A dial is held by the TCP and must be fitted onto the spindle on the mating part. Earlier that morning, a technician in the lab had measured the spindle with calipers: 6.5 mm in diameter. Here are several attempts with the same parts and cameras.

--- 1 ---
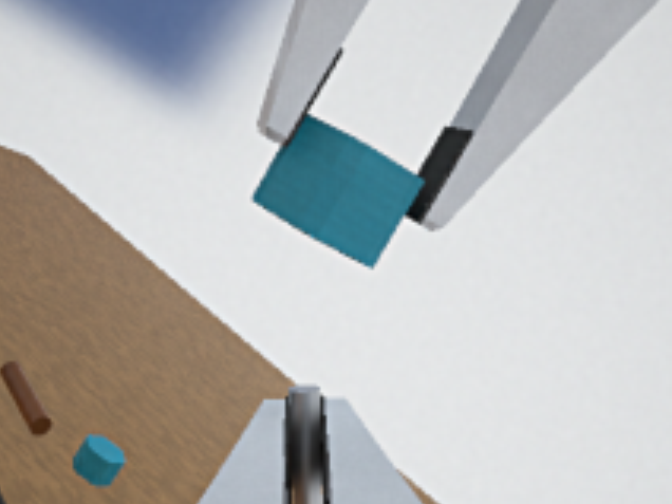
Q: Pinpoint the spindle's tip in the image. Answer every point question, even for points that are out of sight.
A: (304, 388)

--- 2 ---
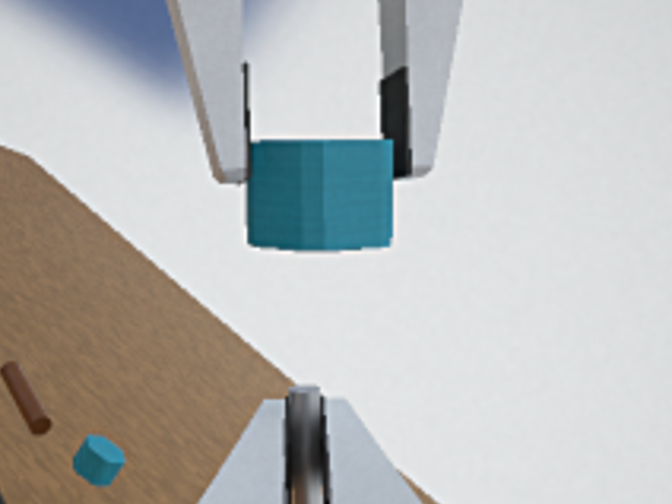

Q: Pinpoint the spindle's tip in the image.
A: (304, 388)

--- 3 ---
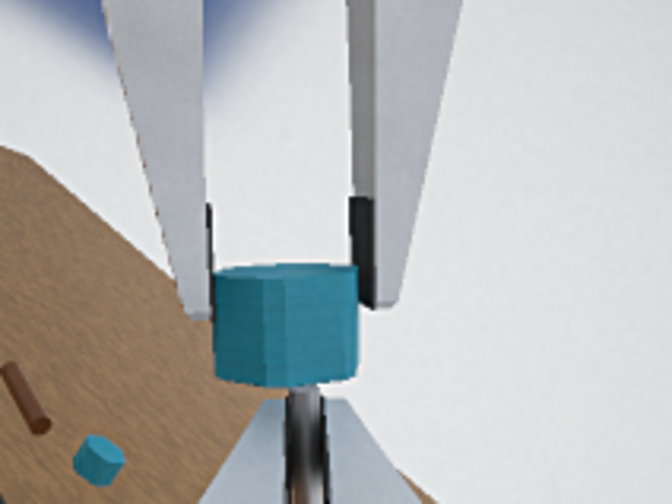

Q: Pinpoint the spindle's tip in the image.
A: (304, 388)
